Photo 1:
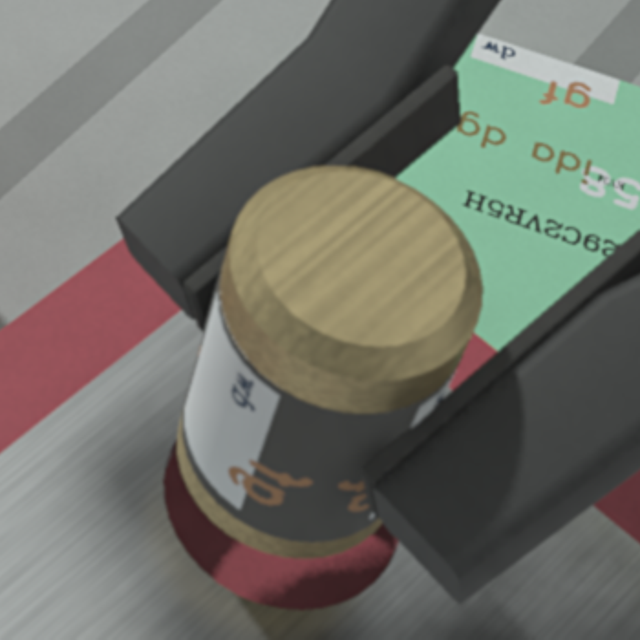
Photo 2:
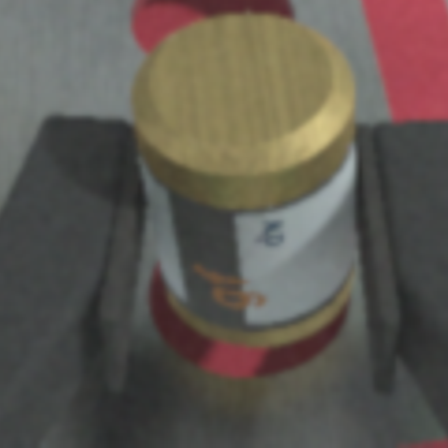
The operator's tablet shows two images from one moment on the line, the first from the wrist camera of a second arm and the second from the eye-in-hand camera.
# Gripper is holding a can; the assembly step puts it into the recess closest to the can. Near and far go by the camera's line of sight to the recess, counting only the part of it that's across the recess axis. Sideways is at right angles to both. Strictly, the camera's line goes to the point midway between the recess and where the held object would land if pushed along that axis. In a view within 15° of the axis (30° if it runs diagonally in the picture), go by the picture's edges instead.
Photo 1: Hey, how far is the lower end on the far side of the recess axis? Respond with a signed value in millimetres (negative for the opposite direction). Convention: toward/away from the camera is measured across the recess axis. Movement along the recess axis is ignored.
1.0

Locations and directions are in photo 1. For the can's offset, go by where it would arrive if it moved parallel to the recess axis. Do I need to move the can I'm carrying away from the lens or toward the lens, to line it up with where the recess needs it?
I need to move it toward the lens.

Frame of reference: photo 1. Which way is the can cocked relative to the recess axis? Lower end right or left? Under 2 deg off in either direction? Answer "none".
none

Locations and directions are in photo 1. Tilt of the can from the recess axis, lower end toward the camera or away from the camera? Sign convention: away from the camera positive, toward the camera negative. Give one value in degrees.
3

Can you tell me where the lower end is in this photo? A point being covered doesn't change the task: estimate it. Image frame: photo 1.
[283, 464]

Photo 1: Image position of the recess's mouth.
[281, 498]

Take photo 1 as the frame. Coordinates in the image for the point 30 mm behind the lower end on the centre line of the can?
[344, 299]

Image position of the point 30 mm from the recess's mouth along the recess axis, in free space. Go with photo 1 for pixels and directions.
[339, 324]

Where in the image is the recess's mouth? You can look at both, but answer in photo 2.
[249, 293]

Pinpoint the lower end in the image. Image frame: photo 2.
[259, 278]

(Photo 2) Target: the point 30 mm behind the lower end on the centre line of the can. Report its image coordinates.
[244, 121]

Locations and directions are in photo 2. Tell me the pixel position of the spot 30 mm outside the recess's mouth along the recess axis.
[245, 149]

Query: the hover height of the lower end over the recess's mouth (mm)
4.3 mm

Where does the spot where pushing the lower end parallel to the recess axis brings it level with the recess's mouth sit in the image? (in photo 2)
[259, 296]

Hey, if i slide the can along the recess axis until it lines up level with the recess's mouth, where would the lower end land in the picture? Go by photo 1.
[276, 486]

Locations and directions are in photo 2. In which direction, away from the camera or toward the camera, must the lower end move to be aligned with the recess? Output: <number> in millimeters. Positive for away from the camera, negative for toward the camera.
0.4
